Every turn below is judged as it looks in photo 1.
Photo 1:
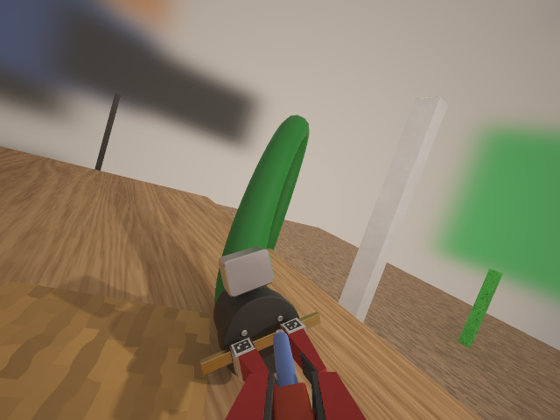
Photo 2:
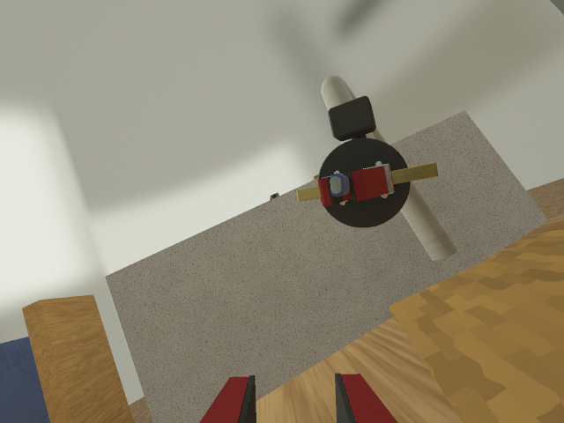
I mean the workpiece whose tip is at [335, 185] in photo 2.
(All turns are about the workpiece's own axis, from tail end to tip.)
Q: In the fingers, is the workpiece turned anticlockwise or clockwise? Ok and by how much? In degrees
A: 5 degrees anticlockwise
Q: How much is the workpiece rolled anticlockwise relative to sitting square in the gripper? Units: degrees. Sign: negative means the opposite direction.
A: 5
